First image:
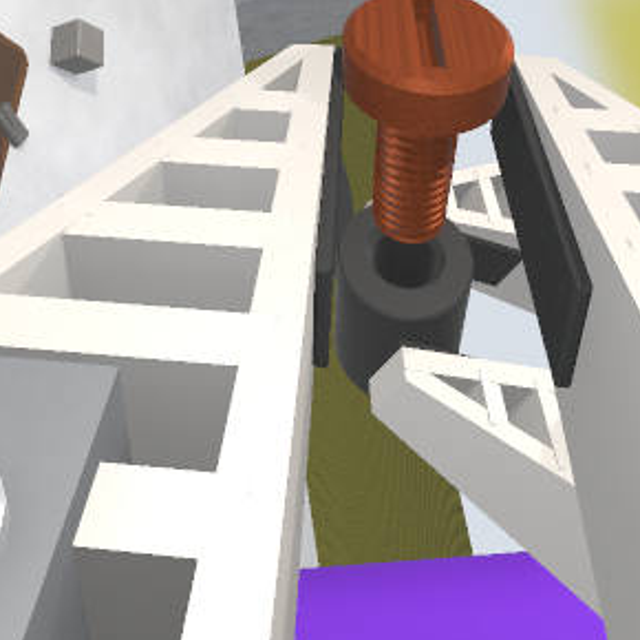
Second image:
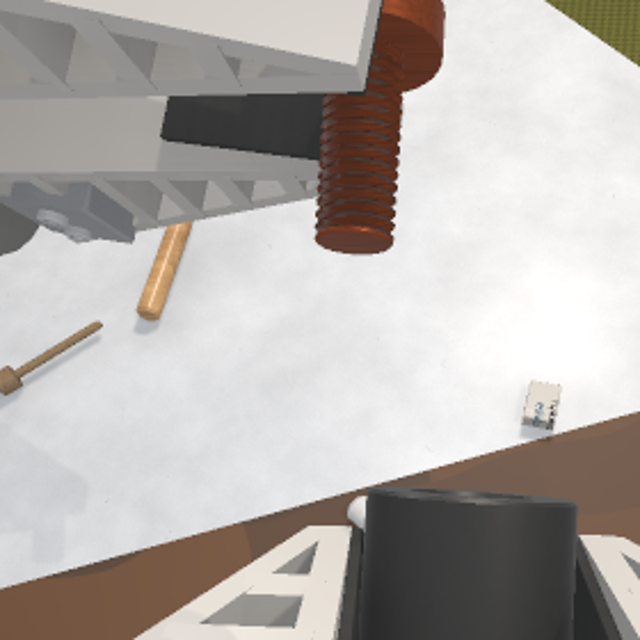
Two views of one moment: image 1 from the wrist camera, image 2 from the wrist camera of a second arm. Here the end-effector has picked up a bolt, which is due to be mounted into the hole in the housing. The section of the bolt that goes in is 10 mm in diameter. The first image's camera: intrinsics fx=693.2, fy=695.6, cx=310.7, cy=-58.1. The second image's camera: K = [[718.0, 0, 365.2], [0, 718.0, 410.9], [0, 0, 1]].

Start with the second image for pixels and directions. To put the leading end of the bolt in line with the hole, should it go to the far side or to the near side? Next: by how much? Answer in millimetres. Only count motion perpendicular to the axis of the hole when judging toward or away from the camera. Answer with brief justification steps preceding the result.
The second image: tip at [353, 244], hole at [470, 493]
The first image: tip at [408, 213], hole at [405, 253]
Let g be the gap along the axis, d the offset away from the second image's camera, and s the offset to the right in the second image
s ≈ -15.4 mm
In the second image it looks 29.2 mm out along the axis: 1.0 g + 0.04 d = 29.2
In the first image it looks -0.1 mm across the axis (right is positive): -0.98 d - 0.22 s = -0.1
Solving: g = 29.1 mm, d = 3.6 mm
Answer: 3.6 mm to the near side
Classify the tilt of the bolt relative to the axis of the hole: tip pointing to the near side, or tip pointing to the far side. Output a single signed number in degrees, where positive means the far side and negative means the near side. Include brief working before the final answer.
Tip at [353, 244]
10 mm back along its center line: [359, 164]
If it were straight, that would be at [359, 164]
The difference has a component of 0.0 px to the far side
At about 3.38 px/mm, that's 0.0 / 3.38 = 0.0 mm
Its tail end leans asin(0.0 / 10) = 0° that way
Answer: 0
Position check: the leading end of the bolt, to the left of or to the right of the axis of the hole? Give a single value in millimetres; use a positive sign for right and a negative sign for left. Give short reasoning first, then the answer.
Tip at [353, 244], hole at [470, 493]
Gap along the axis ≈ 29.2 mm
Pushed straight in, it lands at [338, 484]
Its miss has a component of 132.4 px left
Scale that way ≈ 8.62 px/mm
Offset = 132.4 / 8.62 = 15.4 mm
Answer: -15.4
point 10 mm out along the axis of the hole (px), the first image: [409, 214]
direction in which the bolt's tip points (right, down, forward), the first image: [0.00, 0.87, 0.49]
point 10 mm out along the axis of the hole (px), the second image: [474, 405]
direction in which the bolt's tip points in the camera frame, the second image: [-0.06, 1.00, -0.06]
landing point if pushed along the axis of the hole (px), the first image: [394, 342]
